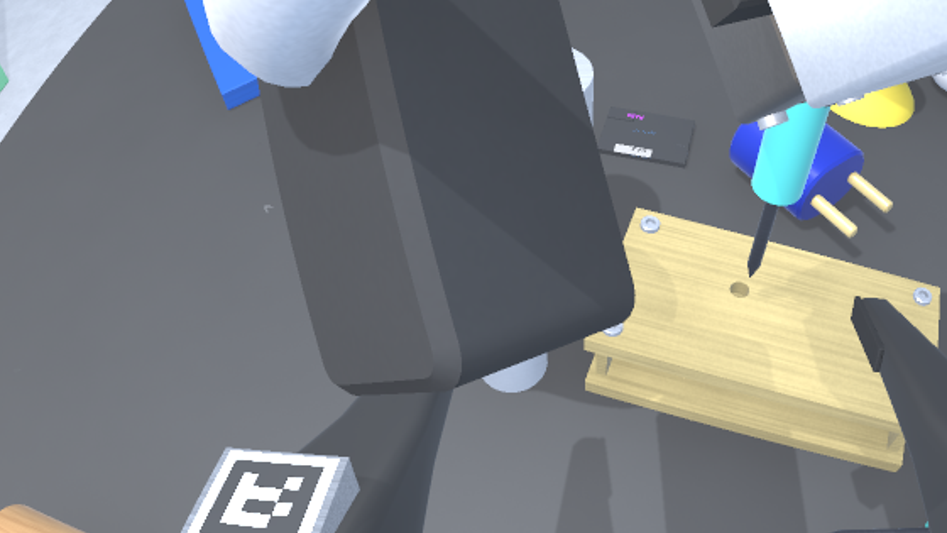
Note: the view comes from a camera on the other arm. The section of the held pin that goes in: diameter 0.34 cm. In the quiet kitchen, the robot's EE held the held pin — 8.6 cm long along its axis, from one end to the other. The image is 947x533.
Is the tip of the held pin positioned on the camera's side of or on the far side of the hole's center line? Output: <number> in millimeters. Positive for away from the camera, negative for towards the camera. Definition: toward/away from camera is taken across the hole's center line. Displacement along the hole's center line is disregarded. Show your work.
Leading end at x=749, y=276, hole at x=739, y=289
Gap along the axis ≈ 8.5 mm
Pushed straight in, it lands at x=744, y=296
Its miss has a component of 4.7 px towards the camera
Scale that way ≈ 3.03 px/mm
Offset = 4.7 / 3.03 = 1.6 mm
Final answer: -1.6
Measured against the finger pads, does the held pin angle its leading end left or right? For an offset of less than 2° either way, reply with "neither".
neither
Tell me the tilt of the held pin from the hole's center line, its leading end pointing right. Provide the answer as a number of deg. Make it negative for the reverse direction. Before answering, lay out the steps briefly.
Leading end at x=749, y=276
50 mm back along its center line: x=794, y=126
If it were straight, that would be at x=791, y=127
The difference has a component of 2.8 px right
At about 4.93 px/mm, that's 2.8 / 4.93 = 0.6 mm
Its upper end leans asin(0.6 / 50) = 1° that way, so its leading end points left
Final answer: -1
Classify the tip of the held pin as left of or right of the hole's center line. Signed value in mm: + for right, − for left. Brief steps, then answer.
Leading end at x=749, y=276, hole at x=739, y=289
Gap along the axis ≈ 8.5 mm
Pushed straight in, it lands at x=744, y=296
Its miss has a component of 6.1 px right
Scale that way ≈ 3.8 px/mm
Offset = 6.1 / 3.8 = 1.6 mm
Final answer: +1.6
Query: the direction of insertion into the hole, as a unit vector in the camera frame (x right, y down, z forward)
[-0.04, 0.60, 0.80]
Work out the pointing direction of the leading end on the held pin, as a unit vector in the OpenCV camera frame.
[-0.06, 0.60, 0.80]
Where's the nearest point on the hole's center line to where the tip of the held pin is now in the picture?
x=745, y=270
